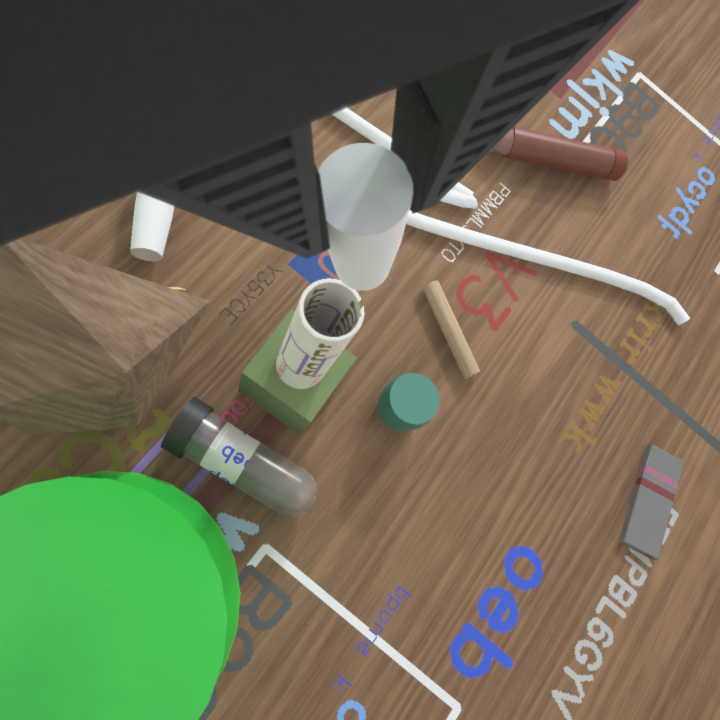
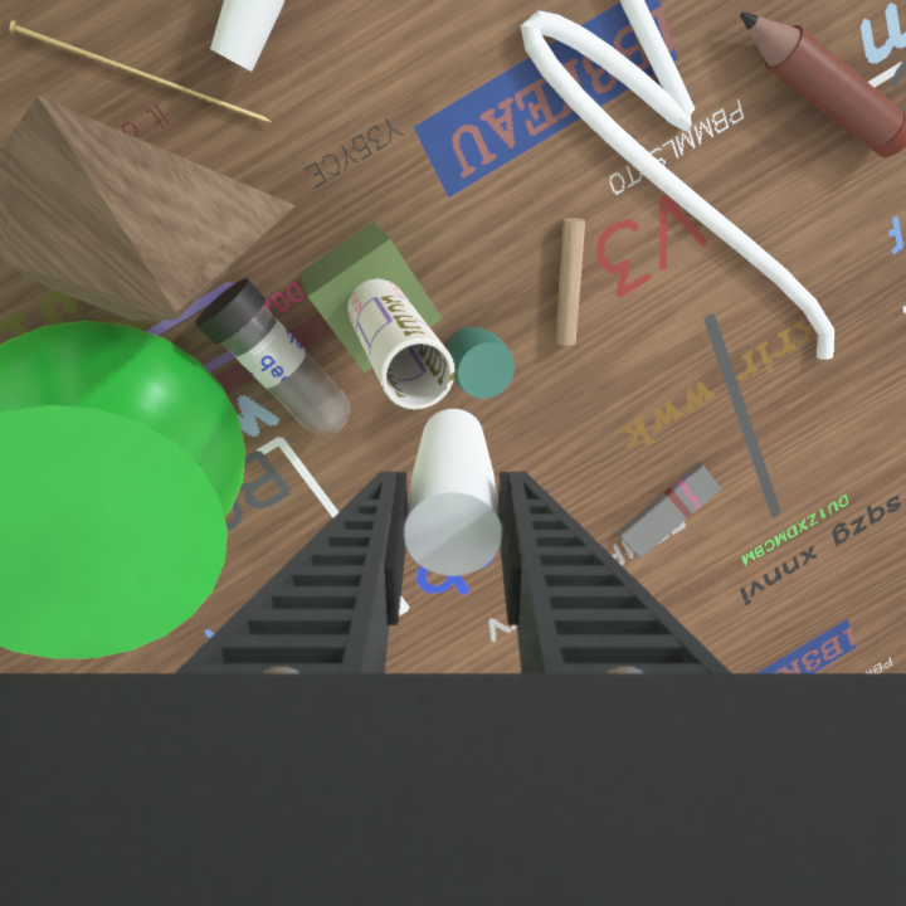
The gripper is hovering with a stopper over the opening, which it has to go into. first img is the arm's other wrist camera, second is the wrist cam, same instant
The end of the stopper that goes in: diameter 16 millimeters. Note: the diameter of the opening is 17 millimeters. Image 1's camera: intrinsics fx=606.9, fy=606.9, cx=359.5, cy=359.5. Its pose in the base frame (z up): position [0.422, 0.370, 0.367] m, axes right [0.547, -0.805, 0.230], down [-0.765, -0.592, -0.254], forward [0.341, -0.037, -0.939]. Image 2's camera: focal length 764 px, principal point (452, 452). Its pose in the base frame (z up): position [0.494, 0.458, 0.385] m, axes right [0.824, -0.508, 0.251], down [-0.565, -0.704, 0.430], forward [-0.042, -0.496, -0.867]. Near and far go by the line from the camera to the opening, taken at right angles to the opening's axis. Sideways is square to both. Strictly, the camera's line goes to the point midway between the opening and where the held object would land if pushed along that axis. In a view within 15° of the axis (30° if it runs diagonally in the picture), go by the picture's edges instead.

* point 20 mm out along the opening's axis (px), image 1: (346, 283)
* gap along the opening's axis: 35.9 mm

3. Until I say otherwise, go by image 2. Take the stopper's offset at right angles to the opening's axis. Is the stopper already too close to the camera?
No

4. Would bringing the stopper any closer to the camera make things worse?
No
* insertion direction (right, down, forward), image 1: [-0.23, 0.25, 0.94]
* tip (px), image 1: (362, 263)
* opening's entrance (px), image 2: (418, 375)
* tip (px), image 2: (452, 436)
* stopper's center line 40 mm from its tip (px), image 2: (452, 534)
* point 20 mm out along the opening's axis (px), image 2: (436, 403)

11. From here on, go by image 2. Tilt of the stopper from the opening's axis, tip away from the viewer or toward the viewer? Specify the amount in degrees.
away, 7°

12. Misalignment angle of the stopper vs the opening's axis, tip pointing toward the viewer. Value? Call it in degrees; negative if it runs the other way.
-7
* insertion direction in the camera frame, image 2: [-0.25, -0.43, 0.87]
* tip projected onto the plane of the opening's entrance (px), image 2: (418, 379)

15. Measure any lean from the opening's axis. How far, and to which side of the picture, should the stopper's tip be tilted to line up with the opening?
13° to the left
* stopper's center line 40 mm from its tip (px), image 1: (363, 189)
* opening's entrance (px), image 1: (332, 309)
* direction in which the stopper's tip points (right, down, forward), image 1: [0.00, 0.16, 0.99]
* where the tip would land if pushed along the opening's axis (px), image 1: (333, 313)
